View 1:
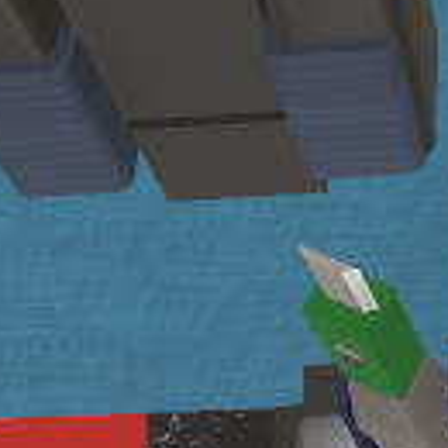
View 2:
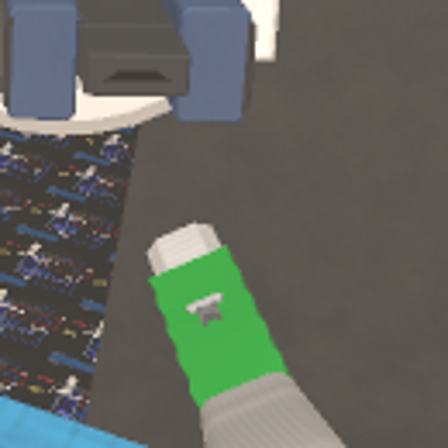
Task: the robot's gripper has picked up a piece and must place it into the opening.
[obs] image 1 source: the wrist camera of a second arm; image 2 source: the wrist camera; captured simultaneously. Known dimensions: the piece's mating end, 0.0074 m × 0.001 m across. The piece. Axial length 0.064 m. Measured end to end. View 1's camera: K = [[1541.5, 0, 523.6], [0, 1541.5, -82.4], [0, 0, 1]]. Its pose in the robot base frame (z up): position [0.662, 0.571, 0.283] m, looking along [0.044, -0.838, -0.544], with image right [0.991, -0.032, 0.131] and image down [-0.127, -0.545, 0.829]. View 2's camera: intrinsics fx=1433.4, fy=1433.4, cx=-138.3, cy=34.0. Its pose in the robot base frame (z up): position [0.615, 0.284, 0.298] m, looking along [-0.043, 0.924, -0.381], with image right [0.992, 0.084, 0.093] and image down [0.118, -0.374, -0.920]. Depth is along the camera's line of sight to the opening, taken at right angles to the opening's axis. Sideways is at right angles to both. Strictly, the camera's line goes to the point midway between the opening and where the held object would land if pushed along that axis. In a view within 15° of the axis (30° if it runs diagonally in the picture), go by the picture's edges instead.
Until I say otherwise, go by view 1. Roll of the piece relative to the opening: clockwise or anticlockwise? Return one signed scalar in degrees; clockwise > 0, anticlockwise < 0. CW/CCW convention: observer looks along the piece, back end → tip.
-27

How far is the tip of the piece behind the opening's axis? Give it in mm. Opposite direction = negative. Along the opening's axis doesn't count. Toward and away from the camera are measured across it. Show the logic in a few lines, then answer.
View 1: tip at (324, 260), opening at (251, 168)
View 2: tip at (176, 234), opening at (137, 76)
Let g be the gap along the axis, d the offset away from view 1's camera, and s the offset to the right in view 1
s ≈ 2.9 mm
In view 1 it looks 11.7 mm out along the axis: 0.53 g - 0.85 d + 0.02 s = 11.7
In view 2 it looks 17.1 mm out along the axis: 0.35 g + 0.62 d + 0.7 s = 17.1
Solving: g = 32.0 mm, d = 6.2 mm
So: 6.2

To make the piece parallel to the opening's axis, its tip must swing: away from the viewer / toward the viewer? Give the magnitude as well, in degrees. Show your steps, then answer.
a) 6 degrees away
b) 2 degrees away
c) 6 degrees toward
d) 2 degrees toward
Tip at (324, 260)
50 mm back along its center line: (411, 409)
If it were straight, that would be at (393, 431)
The difference has a component of 11.2 px away from the viewer
At about 7.49 px/mm, that's 11.2 / 7.49 = 1.5 mm
Its back end leans asin(1.5 / 50) = 2° that way, so its tip points toward the viewer
So: b

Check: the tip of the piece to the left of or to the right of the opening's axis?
Right

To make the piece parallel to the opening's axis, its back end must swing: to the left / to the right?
Left

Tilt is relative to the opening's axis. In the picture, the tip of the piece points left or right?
left
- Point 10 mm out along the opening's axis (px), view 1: (275, 223)
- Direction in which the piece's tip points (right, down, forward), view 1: [-0.12, -0.57, -0.82]
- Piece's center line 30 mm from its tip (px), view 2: (247, 399)
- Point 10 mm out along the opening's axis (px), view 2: (149, 103)
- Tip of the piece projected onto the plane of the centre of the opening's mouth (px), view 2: (135, 127)
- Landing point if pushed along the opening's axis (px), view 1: (259, 97)
